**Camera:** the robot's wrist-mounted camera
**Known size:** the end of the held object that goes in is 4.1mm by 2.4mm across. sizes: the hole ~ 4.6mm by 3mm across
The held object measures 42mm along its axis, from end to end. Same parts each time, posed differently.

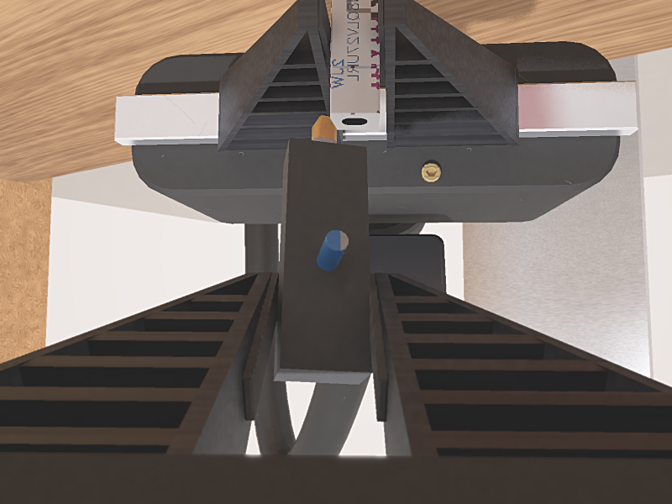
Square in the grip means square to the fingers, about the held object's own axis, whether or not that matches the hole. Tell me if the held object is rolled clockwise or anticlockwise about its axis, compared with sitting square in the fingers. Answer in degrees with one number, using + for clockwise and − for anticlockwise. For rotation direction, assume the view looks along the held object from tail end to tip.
12
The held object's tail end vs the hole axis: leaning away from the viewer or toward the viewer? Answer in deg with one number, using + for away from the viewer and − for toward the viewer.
-13
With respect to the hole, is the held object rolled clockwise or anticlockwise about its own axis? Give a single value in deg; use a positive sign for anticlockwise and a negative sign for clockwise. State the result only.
-12
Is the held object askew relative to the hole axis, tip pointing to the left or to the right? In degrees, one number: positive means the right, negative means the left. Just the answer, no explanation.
0
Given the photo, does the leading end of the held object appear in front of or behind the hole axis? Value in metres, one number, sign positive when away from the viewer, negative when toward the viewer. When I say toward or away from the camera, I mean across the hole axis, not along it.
-0.0082
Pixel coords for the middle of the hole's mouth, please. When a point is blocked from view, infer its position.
(354, 121)
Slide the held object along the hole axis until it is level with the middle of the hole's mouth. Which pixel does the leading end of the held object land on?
(324, 100)

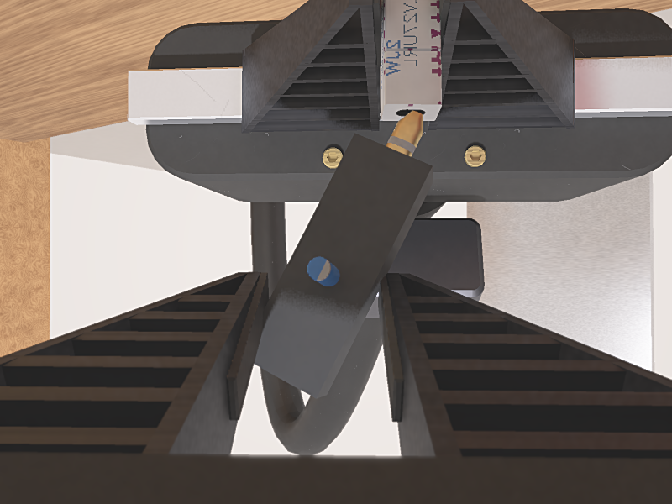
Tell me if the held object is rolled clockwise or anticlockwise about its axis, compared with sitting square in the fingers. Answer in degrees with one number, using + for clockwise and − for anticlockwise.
-11
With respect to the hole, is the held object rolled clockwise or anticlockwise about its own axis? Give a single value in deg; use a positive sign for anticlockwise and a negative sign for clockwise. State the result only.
10
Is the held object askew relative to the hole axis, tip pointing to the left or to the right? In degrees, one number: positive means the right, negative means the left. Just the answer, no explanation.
26
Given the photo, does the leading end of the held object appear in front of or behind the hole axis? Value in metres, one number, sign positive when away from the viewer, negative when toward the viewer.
-0.0056
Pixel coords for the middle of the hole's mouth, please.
(410, 113)
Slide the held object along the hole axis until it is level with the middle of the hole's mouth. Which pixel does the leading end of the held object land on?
(417, 98)

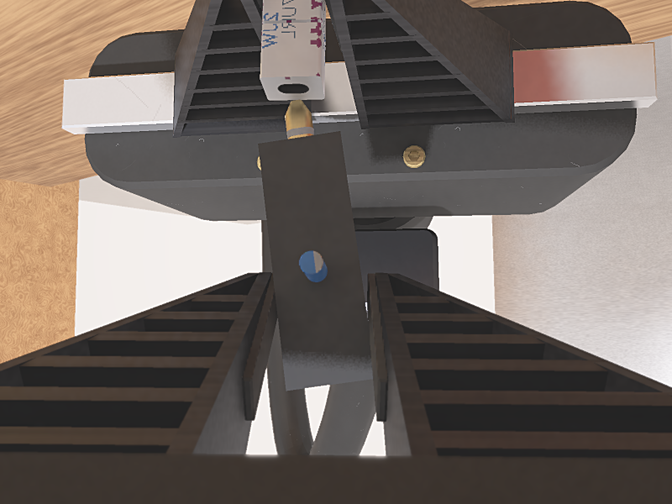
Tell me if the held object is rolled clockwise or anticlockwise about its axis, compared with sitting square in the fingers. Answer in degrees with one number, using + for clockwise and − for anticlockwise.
-3
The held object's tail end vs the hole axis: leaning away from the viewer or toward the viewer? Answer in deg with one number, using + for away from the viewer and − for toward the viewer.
-1
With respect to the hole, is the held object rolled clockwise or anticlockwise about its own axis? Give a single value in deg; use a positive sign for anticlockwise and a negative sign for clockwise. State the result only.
0
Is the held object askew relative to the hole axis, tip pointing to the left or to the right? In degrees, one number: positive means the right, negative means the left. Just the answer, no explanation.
-8
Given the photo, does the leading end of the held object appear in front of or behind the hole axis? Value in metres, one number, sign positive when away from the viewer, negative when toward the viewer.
0.0035
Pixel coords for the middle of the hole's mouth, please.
(293, 88)
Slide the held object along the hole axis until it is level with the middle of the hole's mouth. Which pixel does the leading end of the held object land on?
(296, 100)

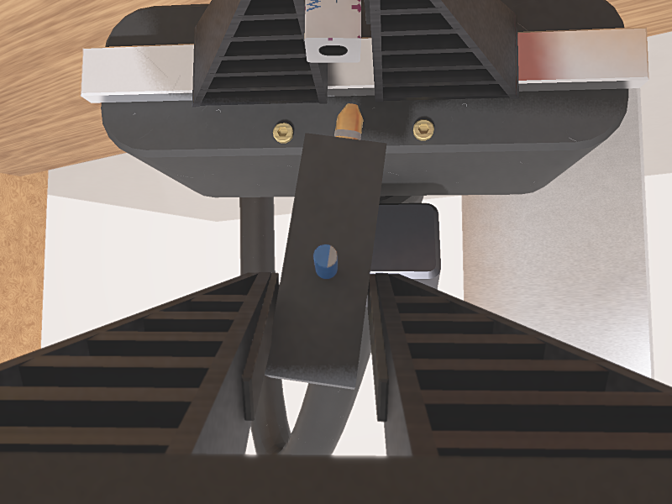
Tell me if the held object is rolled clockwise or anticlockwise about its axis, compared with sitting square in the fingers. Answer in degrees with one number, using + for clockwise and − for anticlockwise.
0
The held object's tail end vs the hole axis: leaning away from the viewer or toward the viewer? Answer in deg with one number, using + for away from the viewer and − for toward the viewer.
-3
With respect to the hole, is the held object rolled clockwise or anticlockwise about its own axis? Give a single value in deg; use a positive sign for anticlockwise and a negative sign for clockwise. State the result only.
0
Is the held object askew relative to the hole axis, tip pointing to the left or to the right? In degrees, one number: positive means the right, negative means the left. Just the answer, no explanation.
8
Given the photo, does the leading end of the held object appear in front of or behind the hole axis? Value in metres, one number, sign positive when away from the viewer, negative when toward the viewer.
0.0002
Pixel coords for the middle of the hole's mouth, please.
(333, 50)
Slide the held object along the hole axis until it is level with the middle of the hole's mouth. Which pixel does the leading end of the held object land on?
(352, 51)

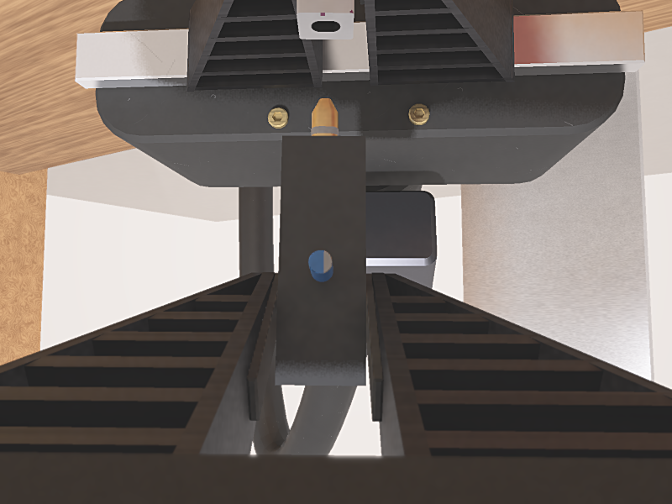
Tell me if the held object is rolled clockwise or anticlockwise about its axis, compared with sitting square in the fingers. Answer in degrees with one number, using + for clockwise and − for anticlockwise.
0
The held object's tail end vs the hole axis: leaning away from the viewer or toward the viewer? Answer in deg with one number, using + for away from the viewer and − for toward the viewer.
0
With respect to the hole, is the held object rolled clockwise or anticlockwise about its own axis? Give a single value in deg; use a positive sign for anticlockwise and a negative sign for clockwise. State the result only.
0
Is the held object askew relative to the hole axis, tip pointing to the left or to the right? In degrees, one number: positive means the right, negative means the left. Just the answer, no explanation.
0
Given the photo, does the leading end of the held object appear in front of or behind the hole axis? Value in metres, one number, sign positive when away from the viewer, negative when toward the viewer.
-0.0001
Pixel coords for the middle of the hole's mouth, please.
(325, 26)
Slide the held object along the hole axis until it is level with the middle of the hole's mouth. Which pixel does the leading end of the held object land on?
(326, 26)
